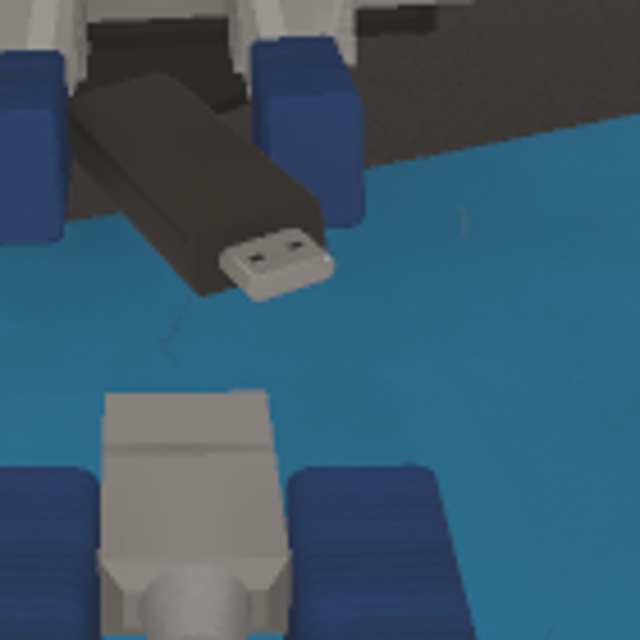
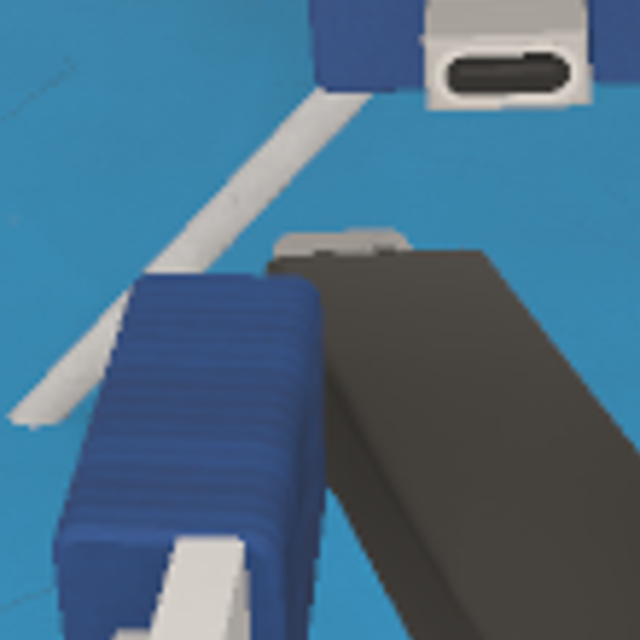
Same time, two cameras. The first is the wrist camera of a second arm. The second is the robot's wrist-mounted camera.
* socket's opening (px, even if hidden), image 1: [185, 424]
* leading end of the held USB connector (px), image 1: [292, 279]
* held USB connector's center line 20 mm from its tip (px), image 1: [207, 198]
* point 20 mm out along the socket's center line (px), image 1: [179, 310]
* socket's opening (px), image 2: [507, 74]
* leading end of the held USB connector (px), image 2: [339, 248]
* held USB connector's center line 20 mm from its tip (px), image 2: [439, 407]
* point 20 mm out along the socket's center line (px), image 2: [505, 202]
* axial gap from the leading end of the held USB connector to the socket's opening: 2.57 cm
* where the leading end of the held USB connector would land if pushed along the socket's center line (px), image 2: [366, 77]
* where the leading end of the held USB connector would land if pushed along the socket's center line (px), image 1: [321, 420]

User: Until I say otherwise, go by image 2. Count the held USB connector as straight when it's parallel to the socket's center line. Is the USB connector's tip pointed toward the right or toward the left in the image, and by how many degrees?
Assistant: Toward the left, 19°

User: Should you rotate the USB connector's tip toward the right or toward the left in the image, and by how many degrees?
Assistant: Toward the right, 19°

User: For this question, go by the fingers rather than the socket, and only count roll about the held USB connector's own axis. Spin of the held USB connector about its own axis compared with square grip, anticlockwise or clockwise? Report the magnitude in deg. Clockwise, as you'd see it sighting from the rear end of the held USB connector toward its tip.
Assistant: 6° clockwise

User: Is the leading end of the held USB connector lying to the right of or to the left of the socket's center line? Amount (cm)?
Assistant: 0.98 cm left

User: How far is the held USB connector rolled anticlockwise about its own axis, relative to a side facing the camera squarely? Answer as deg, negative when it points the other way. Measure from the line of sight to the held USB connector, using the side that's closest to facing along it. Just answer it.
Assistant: -33

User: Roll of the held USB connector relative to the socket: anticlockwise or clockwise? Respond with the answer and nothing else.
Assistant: clockwise

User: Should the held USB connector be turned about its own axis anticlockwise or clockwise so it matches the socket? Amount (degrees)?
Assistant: 9° anticlockwise

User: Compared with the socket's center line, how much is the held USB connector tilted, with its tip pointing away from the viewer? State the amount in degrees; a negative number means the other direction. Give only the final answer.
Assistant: 4

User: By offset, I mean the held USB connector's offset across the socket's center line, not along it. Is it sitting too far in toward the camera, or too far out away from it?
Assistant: Too far out away from it
